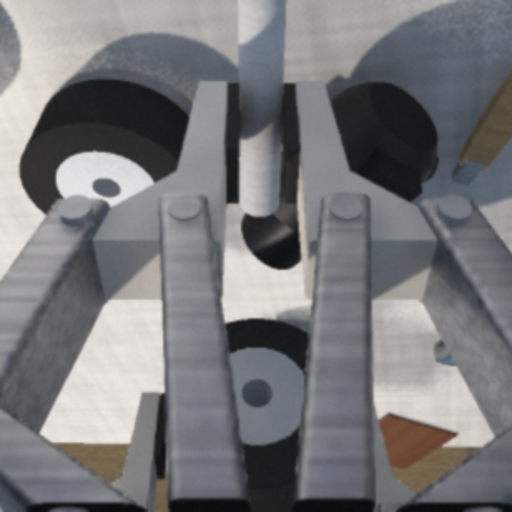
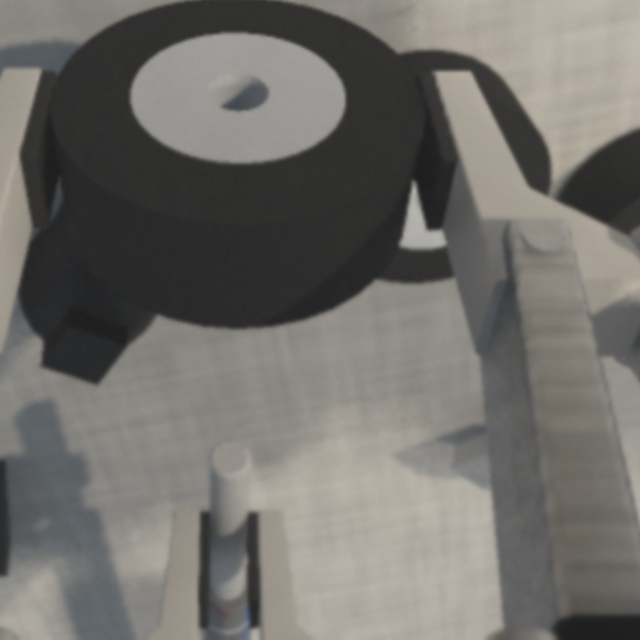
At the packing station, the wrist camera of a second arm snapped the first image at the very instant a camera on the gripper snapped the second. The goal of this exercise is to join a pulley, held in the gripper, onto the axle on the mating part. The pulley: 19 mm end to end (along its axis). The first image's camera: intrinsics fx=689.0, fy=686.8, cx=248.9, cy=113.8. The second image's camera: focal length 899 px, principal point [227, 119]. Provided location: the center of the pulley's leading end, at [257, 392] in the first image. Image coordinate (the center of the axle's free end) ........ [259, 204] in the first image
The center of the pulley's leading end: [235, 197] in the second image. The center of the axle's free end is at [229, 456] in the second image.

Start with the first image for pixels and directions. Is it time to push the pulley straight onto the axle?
Yes. It's lined up and straight, so guide it straight on.
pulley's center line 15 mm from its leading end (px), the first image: [256, 423]
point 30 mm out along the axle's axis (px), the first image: [258, 297]
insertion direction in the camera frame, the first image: [0.00, -0.80, -0.59]
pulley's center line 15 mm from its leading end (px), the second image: [237, 117]
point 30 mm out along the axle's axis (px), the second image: [231, 362]
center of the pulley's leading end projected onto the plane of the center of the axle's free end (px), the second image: [230, 456]
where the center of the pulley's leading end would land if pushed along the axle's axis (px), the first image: [259, 204]
